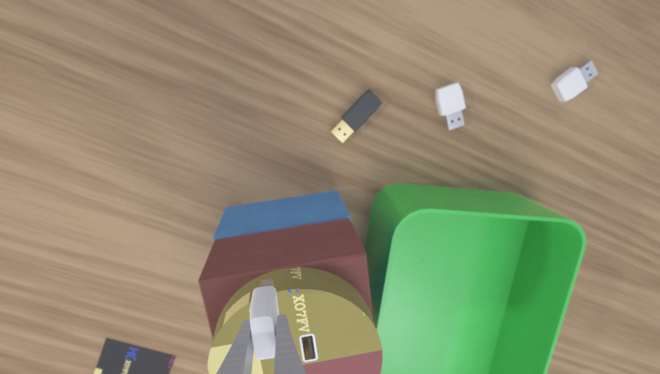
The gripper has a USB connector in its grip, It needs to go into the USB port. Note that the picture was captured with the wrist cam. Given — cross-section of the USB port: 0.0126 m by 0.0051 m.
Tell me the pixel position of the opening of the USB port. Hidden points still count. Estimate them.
[308, 347]

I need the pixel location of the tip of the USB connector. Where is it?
[268, 292]

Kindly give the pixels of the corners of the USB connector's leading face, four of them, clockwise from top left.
[261, 279], [272, 278], [276, 305], [264, 306]

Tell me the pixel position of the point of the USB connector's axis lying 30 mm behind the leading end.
[263, 337]

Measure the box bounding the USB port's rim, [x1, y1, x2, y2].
[301, 335, 316, 360]

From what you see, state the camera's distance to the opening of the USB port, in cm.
19.0 cm

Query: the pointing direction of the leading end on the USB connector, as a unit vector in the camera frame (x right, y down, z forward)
[-0.10, -0.22, 0.97]

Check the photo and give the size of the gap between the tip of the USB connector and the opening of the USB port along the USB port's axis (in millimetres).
7.8 mm

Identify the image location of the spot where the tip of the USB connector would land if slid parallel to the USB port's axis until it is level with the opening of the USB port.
[269, 282]

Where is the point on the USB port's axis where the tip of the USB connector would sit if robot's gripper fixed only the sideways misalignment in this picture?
[309, 360]

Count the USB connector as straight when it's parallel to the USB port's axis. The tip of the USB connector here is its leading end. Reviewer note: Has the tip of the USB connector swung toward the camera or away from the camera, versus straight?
The tip has swung 2.7° away from the camera.

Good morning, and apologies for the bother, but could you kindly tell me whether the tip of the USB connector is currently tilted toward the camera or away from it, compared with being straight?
Away

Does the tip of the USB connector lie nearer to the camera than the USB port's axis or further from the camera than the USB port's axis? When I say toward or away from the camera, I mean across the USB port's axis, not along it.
nearer

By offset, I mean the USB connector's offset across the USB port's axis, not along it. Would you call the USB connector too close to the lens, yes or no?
Yes

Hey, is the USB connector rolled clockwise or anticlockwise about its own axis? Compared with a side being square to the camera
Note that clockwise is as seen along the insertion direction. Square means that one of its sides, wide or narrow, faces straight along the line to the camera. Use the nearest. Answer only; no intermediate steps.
anticlockwise

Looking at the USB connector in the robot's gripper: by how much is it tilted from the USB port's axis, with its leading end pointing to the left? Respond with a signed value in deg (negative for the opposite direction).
-1.1
